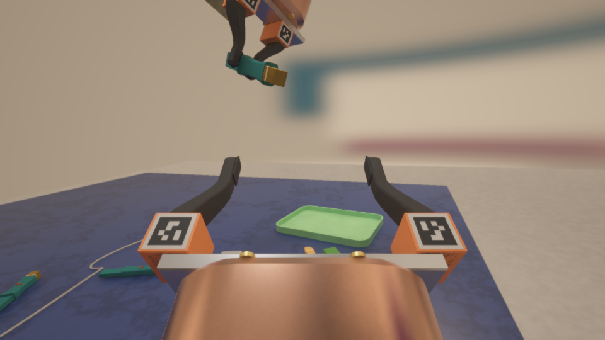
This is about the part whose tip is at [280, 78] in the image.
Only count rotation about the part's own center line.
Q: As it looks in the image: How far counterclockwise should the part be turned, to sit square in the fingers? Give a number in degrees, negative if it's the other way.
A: -21
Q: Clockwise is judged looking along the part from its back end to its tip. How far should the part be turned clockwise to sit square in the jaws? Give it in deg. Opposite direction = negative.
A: -21
